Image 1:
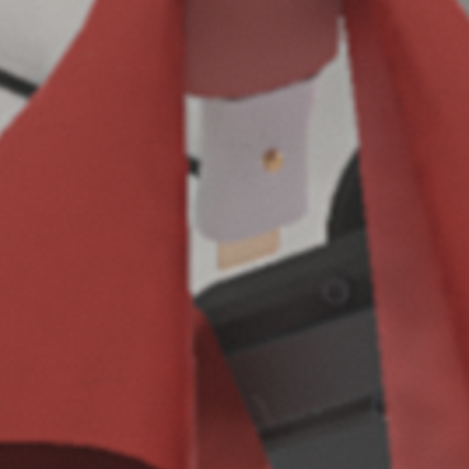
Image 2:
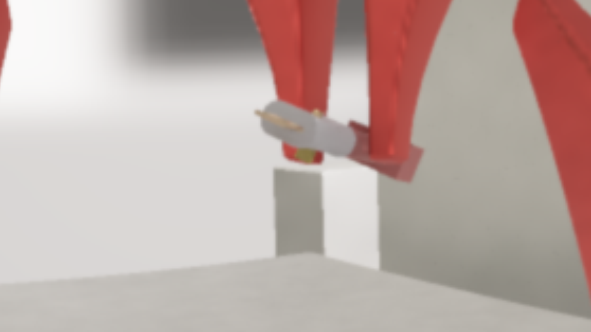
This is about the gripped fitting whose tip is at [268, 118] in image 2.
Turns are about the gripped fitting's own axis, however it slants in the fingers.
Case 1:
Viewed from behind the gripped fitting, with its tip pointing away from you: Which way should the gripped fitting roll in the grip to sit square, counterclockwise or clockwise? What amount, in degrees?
clockwise, 23°

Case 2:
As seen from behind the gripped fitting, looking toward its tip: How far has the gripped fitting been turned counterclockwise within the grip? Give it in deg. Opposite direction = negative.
23

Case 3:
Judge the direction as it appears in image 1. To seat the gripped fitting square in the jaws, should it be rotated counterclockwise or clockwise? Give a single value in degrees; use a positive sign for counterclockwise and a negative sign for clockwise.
-23

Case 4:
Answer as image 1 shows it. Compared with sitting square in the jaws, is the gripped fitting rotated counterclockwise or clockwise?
counterclockwise
